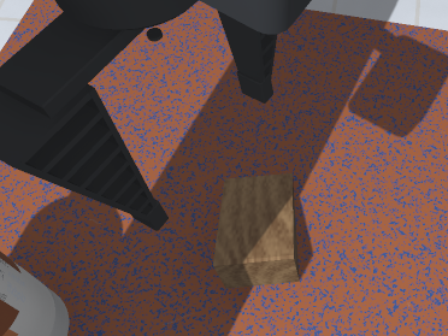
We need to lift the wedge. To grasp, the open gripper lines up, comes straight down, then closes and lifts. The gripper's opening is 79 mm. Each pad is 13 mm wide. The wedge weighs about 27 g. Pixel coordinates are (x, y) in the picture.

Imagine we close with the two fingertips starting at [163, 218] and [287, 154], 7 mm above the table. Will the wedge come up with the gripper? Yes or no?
No
